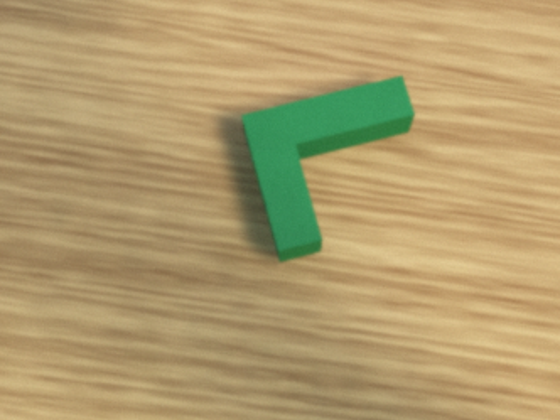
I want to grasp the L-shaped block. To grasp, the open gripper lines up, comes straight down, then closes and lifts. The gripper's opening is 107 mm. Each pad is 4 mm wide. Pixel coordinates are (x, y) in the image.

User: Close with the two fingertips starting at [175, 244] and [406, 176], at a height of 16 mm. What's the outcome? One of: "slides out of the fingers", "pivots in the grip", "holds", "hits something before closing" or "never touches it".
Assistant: holds
